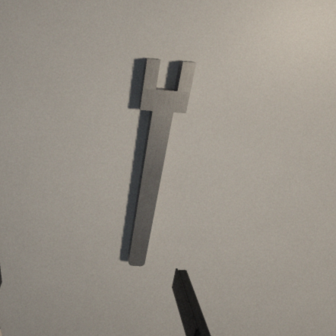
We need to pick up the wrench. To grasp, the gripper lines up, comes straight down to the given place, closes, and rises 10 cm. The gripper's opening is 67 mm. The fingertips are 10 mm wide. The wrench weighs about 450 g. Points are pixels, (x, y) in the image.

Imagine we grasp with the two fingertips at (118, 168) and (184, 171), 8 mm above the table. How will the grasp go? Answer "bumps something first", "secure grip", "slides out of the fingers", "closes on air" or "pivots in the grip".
secure grip
